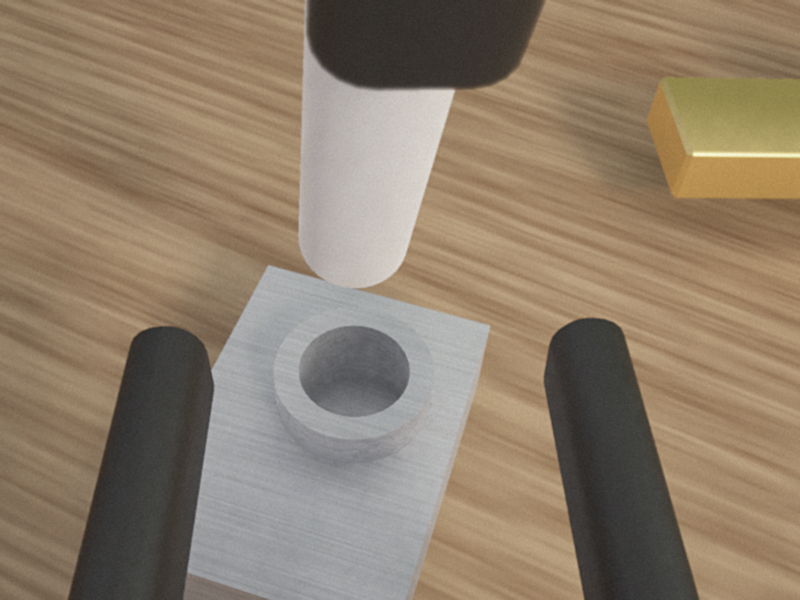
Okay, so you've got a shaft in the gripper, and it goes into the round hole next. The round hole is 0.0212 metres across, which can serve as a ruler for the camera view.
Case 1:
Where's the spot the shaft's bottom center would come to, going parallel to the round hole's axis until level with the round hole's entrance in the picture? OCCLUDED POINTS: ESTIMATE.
(349, 368)
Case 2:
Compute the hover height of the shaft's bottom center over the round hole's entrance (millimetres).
35.2 mm
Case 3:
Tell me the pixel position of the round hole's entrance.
(354, 369)
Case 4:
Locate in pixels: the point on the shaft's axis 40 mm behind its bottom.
(375, 101)
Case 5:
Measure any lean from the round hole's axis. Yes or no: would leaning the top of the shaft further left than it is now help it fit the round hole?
yes
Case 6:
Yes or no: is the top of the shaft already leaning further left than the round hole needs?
no
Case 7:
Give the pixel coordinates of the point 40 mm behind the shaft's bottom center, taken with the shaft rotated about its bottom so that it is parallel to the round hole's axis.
(358, 24)
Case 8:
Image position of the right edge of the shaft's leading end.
(396, 244)
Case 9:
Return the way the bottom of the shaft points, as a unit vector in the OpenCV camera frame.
[-0.11, 0.35, 0.93]
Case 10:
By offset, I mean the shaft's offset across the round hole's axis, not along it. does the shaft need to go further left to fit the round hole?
no
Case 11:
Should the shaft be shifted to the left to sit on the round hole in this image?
No
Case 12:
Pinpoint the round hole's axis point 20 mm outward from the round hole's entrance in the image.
(356, 302)
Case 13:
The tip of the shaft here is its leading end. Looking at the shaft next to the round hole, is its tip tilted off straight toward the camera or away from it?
Its tip is tilted off away from the camera.
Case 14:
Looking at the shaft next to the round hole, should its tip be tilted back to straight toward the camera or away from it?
Its tip should be tilted back toward the camera.
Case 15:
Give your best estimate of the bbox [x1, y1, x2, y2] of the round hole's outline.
[298, 325, 409, 416]
